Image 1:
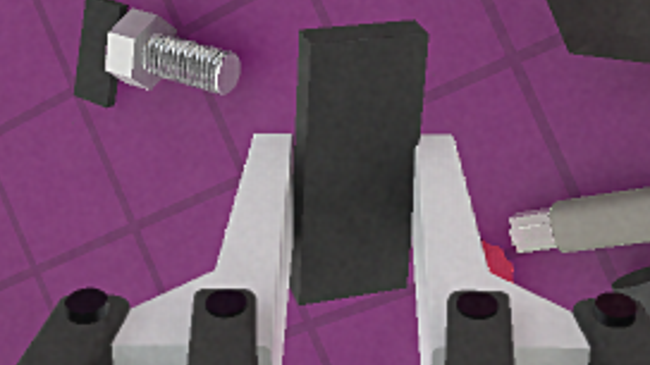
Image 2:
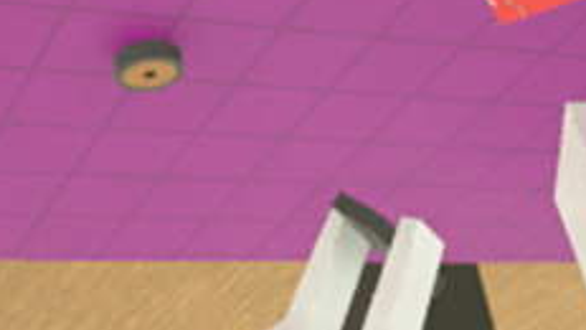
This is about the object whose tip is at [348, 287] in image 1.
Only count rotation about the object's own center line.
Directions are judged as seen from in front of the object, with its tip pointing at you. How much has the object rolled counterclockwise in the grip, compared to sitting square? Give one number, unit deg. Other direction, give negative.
-20
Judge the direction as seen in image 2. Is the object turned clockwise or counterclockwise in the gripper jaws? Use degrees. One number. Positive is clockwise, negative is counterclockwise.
+20
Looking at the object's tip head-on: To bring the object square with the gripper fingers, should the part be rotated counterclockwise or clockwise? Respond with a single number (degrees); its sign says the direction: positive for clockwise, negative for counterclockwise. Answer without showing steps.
-20
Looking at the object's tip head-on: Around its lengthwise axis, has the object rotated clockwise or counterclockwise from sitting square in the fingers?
clockwise
